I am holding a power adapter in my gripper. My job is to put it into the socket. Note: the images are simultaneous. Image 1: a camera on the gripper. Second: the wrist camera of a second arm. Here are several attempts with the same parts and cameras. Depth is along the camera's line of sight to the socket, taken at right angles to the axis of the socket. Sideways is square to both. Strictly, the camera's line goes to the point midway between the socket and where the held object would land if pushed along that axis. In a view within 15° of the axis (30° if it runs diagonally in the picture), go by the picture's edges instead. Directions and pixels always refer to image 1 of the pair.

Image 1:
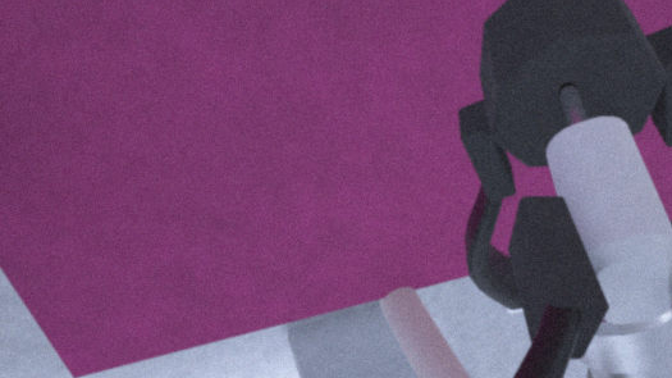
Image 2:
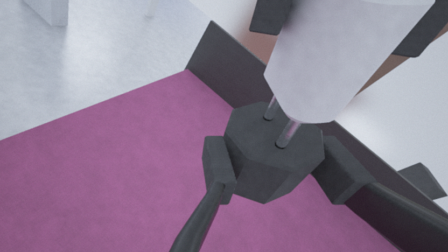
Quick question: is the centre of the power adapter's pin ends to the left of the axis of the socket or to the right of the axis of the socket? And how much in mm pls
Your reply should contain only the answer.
0.0 mm

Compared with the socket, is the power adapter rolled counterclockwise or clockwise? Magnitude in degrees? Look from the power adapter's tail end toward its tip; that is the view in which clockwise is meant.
0°

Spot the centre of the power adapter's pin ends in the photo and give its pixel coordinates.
(573, 116)

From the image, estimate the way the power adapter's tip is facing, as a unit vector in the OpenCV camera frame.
[-0.02, -0.82, 0.57]

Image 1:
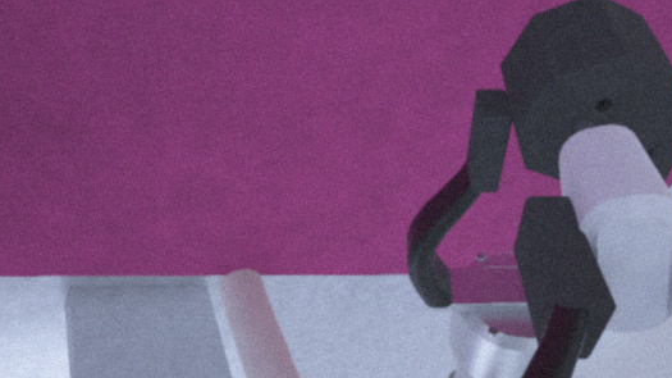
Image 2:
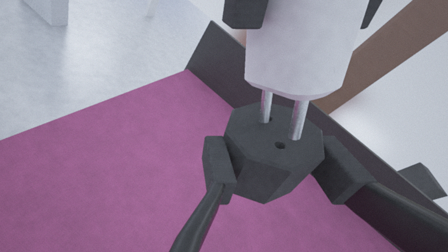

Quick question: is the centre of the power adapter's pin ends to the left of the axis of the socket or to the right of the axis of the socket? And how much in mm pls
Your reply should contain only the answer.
left, 3.9 mm

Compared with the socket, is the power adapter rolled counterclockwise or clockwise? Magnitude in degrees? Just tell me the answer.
counterclockwise, 17°

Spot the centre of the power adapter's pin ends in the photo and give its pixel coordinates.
(585, 155)

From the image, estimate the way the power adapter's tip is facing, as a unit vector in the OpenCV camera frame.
[0.15, -0.60, 0.79]
